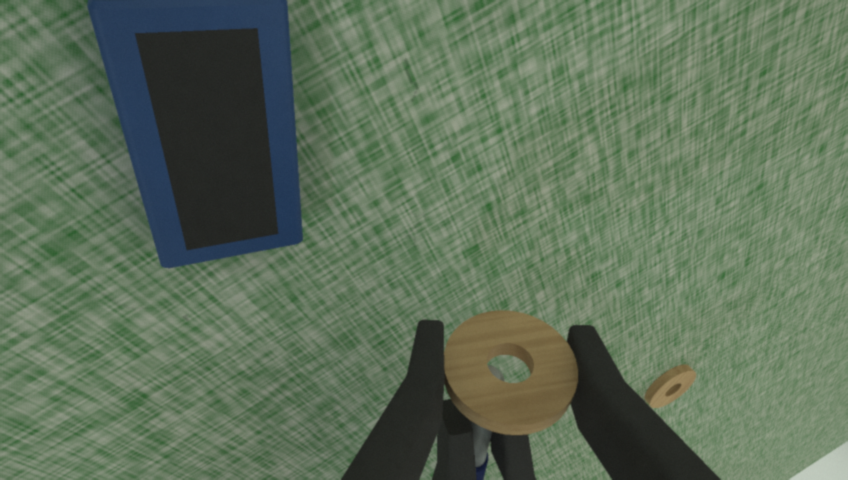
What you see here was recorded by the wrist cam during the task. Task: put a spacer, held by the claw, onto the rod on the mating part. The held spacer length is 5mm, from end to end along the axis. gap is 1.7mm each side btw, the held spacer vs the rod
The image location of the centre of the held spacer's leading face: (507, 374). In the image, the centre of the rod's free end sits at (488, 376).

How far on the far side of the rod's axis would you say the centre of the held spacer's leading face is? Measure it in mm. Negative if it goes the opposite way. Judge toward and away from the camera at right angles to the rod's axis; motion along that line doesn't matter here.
1.5
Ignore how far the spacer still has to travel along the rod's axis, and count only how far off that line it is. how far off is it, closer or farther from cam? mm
farther, 1.5 mm
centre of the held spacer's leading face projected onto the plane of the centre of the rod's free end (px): (507, 376)
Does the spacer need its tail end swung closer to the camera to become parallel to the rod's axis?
yes
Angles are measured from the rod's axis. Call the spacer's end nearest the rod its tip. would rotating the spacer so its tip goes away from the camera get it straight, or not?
yes
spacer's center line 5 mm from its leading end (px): (510, 362)
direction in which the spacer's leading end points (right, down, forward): [-0.02, 0.73, 0.69]
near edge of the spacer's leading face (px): (495, 432)
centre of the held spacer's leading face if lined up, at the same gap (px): (489, 374)
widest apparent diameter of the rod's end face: 24 px
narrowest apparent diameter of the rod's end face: 21 px
